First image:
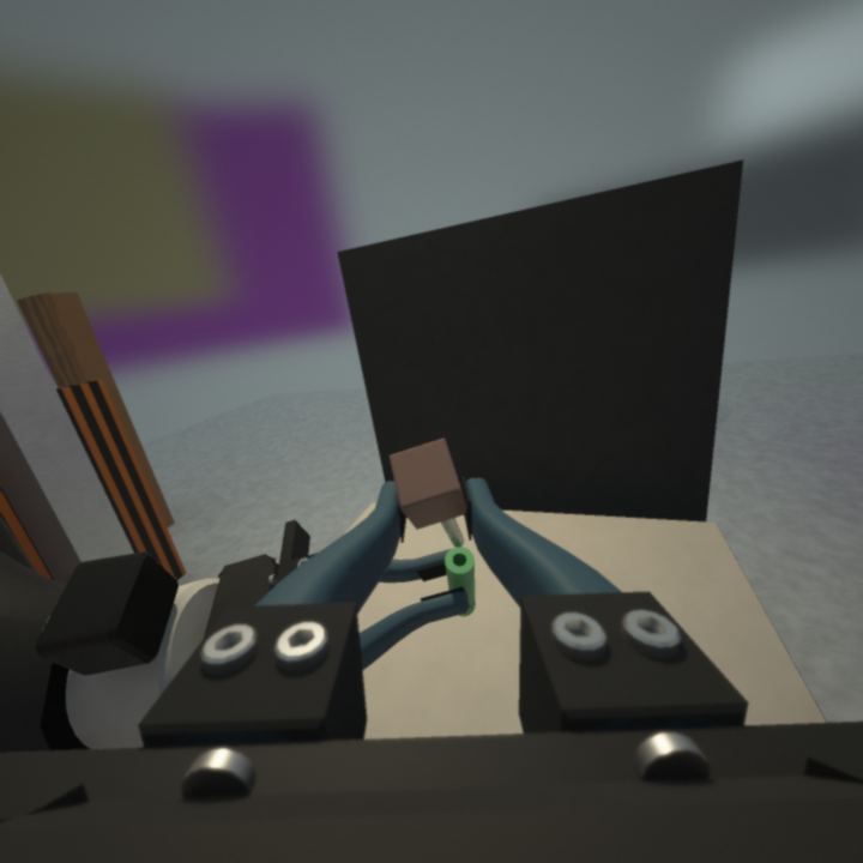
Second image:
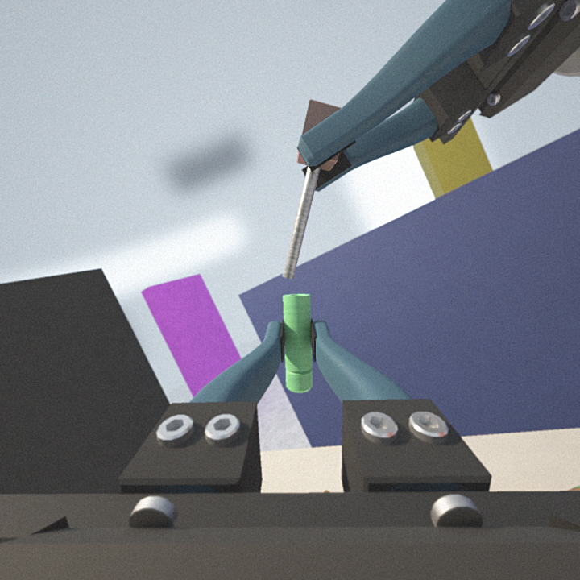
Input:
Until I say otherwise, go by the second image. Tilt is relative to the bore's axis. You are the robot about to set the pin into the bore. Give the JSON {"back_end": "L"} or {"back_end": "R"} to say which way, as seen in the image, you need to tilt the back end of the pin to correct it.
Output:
{"back_end": "L"}
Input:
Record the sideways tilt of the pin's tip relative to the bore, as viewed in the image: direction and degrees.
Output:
Left, 15°
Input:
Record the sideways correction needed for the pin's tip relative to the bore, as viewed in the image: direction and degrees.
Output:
Right, 15°
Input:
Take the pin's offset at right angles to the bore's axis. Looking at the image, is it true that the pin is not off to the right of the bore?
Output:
Yes
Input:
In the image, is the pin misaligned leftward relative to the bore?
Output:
Yes
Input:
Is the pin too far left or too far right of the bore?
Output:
left
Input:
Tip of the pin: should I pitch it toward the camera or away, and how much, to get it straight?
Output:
Toward, 9°
